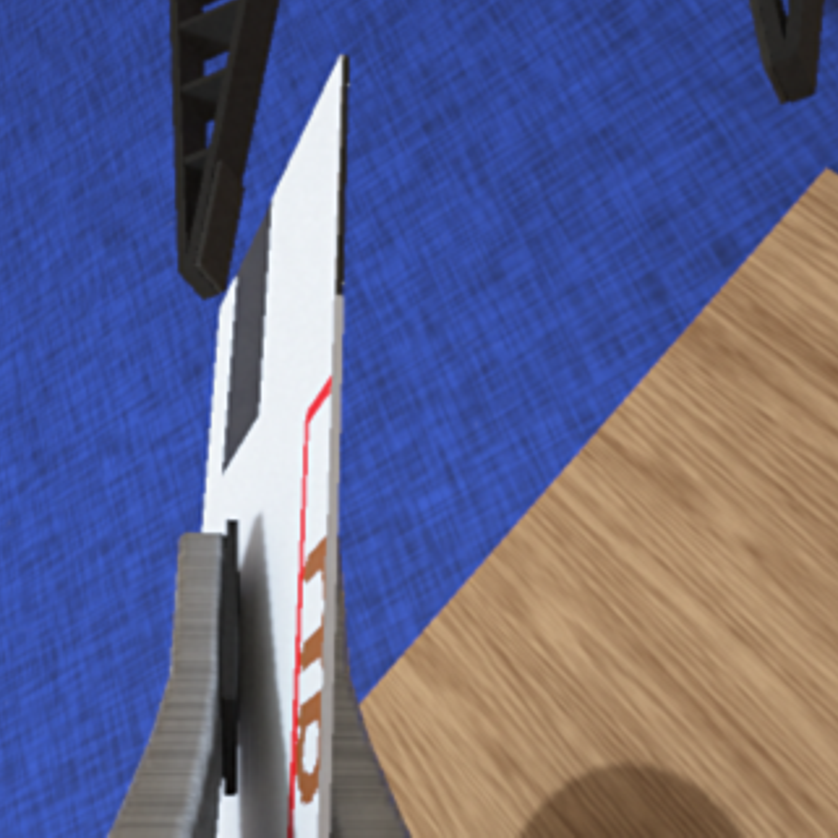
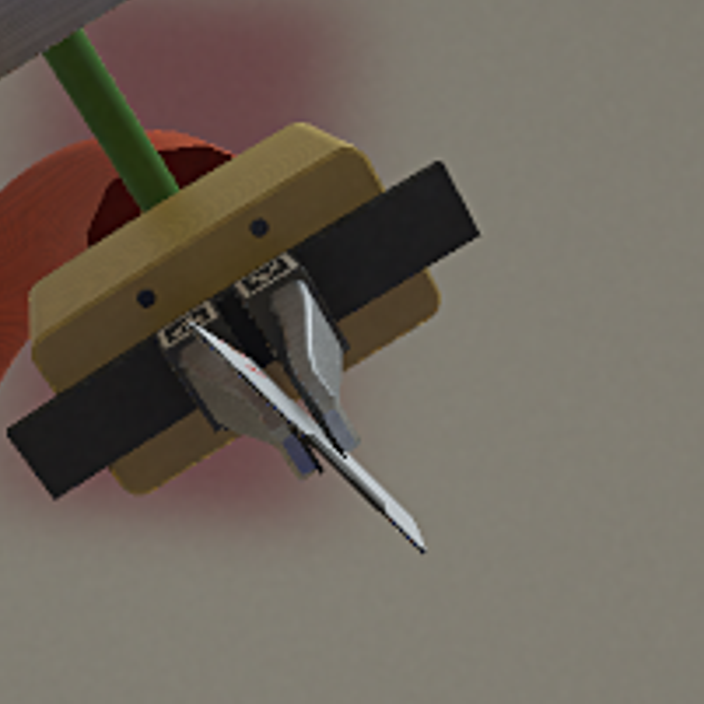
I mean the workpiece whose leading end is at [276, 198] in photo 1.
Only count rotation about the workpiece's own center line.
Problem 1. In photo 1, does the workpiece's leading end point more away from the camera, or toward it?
away

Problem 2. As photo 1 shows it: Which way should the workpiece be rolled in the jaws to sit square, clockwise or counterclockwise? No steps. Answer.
counterclockwise
